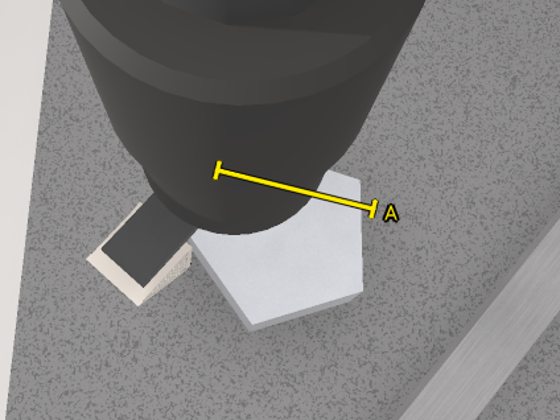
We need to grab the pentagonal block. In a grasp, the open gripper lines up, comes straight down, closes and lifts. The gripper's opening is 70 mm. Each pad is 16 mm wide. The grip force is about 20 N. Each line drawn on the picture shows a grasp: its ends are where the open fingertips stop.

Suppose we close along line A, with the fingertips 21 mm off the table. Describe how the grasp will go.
It's held firmly, and lifts cleanly.
